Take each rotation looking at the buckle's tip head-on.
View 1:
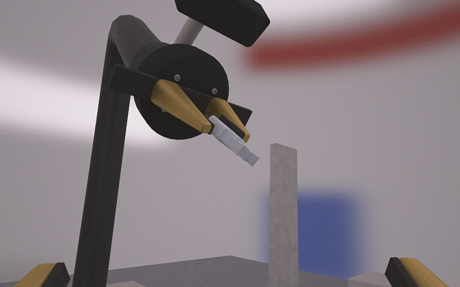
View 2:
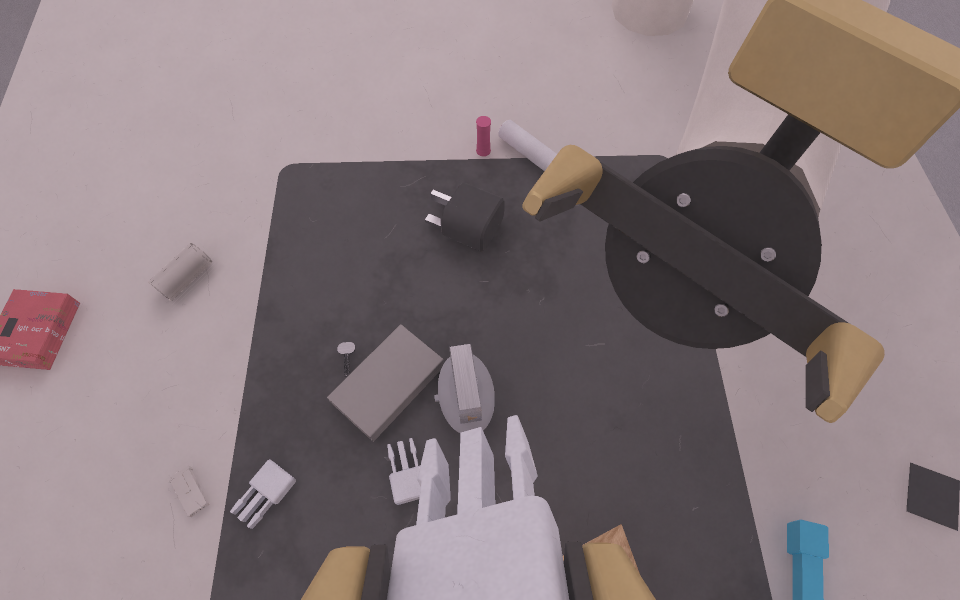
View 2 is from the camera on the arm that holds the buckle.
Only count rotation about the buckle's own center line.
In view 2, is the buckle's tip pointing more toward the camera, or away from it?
Away
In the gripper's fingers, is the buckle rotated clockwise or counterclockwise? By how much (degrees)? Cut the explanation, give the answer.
19° clockwise
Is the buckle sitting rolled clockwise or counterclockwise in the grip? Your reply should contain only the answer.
Clockwise
